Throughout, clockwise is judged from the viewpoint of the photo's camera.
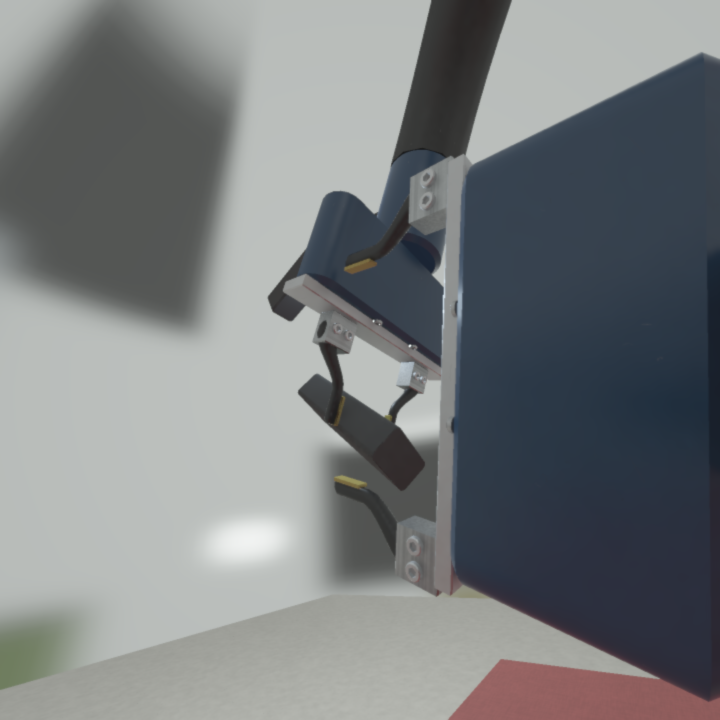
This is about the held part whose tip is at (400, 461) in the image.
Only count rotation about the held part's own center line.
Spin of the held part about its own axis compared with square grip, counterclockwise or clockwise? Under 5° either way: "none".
clockwise

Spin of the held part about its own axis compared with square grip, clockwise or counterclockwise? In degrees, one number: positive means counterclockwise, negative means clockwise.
-23
